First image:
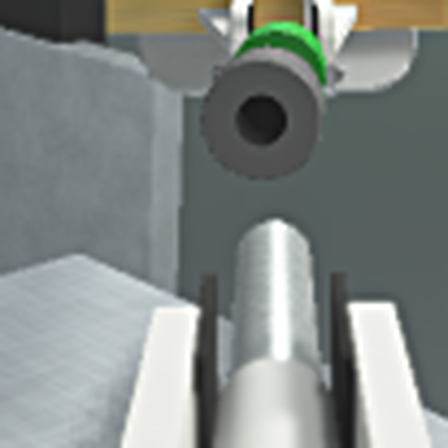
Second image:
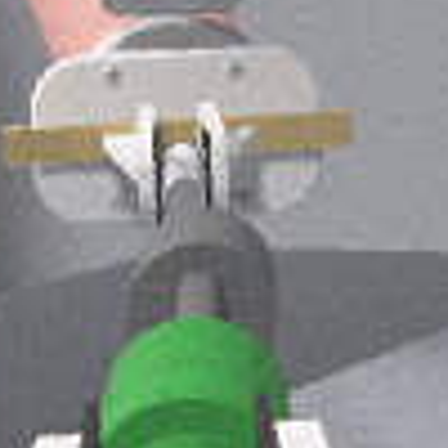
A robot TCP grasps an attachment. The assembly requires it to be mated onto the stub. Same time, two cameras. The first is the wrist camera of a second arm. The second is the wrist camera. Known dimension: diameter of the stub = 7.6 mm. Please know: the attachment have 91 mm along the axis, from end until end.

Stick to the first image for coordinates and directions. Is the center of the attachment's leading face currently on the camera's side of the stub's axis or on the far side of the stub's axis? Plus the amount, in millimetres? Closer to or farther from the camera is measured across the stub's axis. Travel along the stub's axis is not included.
far side, 2 mm

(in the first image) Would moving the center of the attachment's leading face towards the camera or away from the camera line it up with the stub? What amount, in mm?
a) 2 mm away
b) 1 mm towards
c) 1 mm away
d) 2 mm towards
d

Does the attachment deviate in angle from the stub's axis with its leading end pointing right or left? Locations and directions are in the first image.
left

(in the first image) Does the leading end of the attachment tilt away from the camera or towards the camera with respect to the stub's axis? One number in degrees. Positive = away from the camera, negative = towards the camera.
-5
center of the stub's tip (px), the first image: [273, 257]
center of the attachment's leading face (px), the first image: [261, 120]
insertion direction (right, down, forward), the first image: [0.03, 0.18, -0.98]
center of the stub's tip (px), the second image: [185, 198]
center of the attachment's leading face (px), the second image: [205, 274]
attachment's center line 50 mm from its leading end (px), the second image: [196, 412]
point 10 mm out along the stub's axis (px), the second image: [186, 205]
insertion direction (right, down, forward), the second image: [-0.04, -0.11, 0.99]
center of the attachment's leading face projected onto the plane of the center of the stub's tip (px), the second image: [194, 210]
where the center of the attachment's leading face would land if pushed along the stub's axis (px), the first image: [258, 279]
